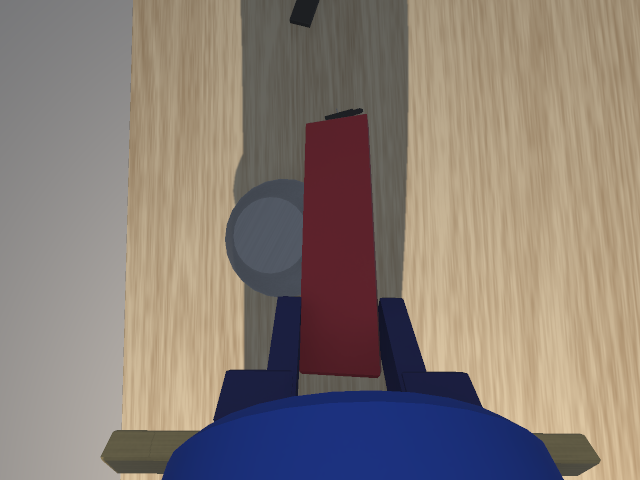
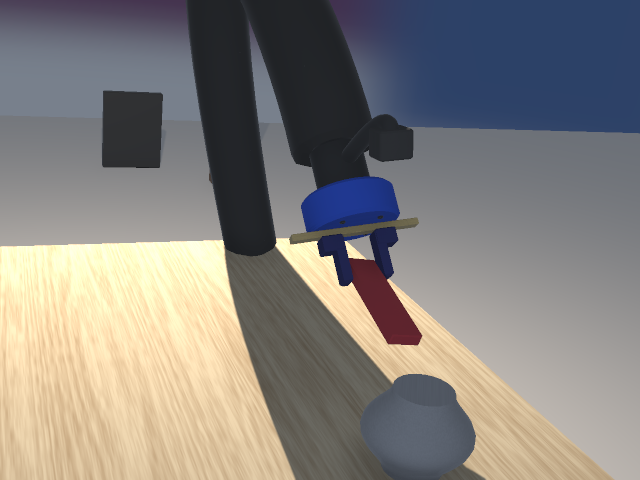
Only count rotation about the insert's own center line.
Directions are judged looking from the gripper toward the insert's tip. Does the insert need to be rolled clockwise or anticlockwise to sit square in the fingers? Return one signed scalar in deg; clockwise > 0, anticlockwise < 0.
15
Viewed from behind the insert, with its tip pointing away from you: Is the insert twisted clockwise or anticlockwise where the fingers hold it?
Anticlockwise
